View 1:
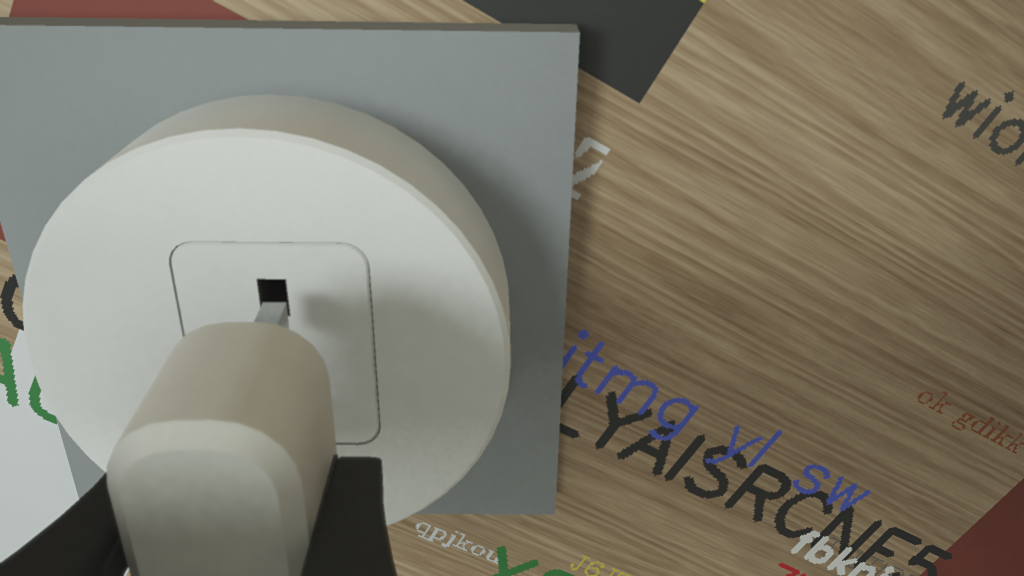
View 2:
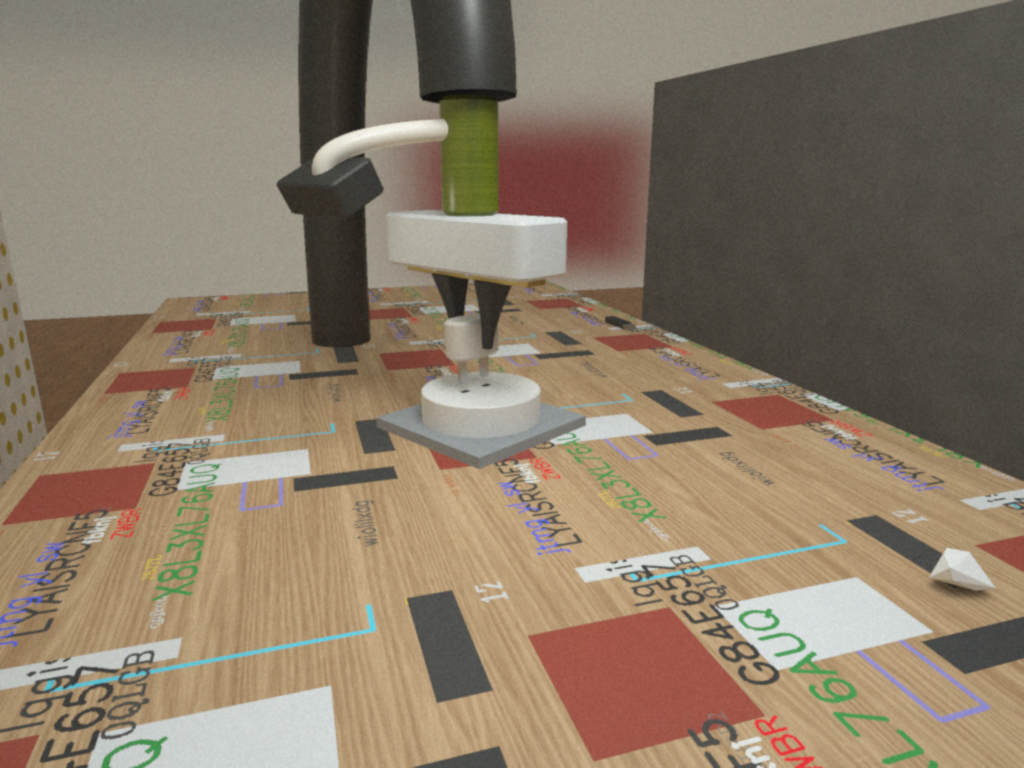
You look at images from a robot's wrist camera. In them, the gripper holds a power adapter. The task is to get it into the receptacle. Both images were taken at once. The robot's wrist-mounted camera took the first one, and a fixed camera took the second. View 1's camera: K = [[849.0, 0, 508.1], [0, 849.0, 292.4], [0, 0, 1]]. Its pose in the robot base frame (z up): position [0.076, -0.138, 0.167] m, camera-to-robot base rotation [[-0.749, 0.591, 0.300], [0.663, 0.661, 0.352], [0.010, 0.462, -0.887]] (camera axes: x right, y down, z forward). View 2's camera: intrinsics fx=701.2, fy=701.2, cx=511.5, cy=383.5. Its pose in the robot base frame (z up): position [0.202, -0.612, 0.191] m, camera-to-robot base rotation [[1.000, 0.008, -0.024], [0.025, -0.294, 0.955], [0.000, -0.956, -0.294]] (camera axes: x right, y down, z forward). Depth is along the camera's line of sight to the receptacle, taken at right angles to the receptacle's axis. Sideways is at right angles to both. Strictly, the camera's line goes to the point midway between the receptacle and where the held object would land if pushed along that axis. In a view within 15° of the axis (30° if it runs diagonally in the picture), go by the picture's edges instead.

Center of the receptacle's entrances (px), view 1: (280, 349)
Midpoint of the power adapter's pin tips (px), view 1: (283, 371)
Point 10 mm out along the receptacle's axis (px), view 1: (267, 379)
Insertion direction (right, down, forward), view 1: [-0.01, -0.46, 0.89]
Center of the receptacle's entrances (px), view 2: (475, 388)
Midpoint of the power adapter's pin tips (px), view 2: (473, 378)
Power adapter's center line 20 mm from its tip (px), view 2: (472, 353)
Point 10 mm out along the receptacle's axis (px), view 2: (475, 375)
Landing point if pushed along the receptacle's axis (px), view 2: (473, 387)
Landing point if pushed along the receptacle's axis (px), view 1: (292, 350)

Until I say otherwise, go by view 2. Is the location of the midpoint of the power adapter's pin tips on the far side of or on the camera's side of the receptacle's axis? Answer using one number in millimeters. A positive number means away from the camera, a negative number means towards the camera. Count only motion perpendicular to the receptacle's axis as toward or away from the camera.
1.7

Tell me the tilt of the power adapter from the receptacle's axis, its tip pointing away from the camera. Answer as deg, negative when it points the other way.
-1

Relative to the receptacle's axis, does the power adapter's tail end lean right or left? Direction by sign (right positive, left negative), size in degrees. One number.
-1

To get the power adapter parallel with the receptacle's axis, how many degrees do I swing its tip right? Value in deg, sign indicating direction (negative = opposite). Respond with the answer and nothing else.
-1

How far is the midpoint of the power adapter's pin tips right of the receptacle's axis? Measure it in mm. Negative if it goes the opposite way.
-1.4

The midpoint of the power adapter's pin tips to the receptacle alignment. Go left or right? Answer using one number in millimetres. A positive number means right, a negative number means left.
1.4
